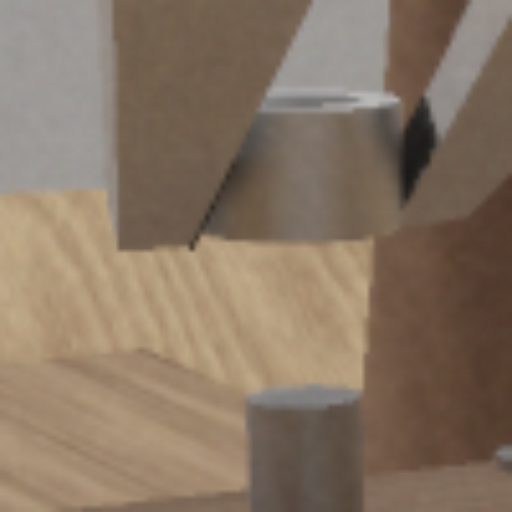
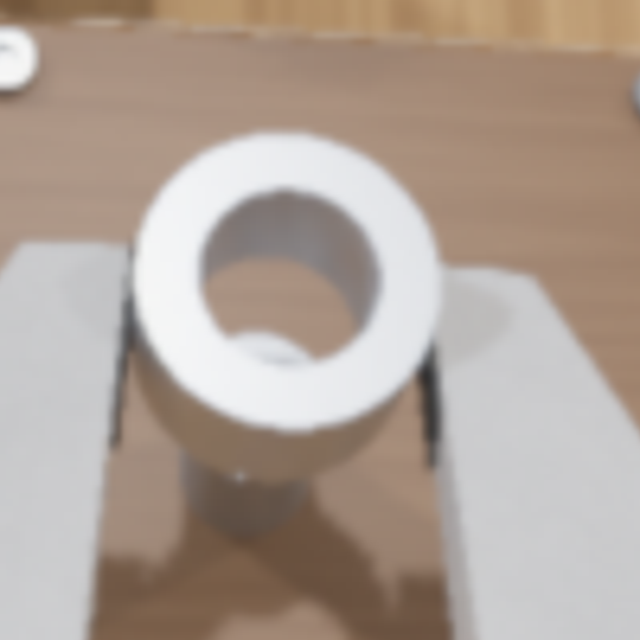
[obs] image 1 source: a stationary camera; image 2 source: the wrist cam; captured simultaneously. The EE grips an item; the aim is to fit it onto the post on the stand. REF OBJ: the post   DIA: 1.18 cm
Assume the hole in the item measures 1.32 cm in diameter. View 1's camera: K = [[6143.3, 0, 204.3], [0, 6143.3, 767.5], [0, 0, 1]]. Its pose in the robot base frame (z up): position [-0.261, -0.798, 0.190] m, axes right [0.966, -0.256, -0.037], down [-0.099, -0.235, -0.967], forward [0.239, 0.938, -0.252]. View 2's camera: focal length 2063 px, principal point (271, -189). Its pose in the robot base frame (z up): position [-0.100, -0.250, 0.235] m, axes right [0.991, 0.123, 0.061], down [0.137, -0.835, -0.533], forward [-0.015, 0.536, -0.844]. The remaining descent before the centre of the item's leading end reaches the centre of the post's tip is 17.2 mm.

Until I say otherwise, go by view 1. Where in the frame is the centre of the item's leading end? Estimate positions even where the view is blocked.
(298, 230)
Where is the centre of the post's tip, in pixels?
(303, 396)
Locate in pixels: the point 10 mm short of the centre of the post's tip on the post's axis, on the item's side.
(300, 300)
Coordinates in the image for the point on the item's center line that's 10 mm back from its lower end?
(297, 132)
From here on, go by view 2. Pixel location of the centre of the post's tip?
(256, 407)
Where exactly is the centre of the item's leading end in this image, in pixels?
(269, 341)
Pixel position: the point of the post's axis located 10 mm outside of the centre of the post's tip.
(263, 369)
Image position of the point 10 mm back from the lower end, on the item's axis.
(284, 292)
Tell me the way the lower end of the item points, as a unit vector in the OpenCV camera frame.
[-0.10, 0.56, 0.82]
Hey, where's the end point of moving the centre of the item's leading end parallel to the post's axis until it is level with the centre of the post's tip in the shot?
(257, 408)
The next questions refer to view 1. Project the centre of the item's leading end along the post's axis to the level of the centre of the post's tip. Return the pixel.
(304, 396)
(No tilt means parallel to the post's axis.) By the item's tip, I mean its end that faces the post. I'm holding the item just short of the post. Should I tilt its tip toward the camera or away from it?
Away from the camera.
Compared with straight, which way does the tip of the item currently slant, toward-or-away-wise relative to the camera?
Toward the camera
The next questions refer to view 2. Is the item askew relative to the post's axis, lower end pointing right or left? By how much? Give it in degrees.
2° left
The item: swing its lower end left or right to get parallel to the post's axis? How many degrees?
2° right
